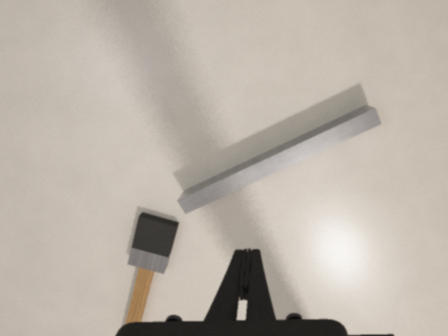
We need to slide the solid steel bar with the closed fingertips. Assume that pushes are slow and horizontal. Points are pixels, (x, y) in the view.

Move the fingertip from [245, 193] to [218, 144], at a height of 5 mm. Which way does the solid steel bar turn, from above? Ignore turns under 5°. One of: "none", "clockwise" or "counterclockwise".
clockwise
